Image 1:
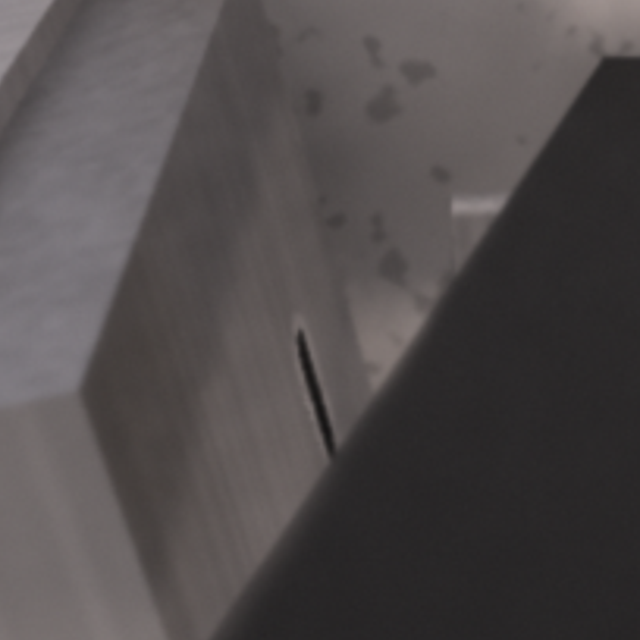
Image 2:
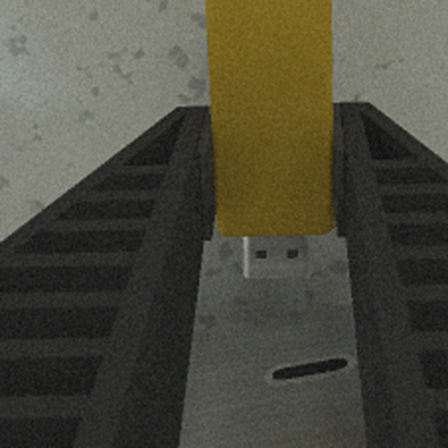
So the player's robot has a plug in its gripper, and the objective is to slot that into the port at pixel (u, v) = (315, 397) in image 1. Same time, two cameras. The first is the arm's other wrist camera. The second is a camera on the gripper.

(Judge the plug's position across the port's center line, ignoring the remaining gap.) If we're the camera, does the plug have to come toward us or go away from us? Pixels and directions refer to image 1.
toward us

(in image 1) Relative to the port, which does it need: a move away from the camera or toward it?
toward

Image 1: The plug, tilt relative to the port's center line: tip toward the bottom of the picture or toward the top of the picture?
Up

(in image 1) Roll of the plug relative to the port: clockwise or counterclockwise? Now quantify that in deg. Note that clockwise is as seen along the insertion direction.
Clockwise, 1 degree

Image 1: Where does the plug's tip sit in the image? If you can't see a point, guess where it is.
(452, 256)

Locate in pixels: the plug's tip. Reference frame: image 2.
(277, 274)

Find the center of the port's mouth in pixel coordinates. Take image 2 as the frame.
(309, 369)

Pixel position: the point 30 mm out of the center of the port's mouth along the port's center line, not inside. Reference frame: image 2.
(257, 114)

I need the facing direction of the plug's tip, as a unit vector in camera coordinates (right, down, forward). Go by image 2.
[0.03, 0.95, 0.32]

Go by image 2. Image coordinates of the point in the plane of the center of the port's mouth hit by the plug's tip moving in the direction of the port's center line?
(290, 338)

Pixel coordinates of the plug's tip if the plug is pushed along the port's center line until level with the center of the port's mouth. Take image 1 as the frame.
(319, 285)
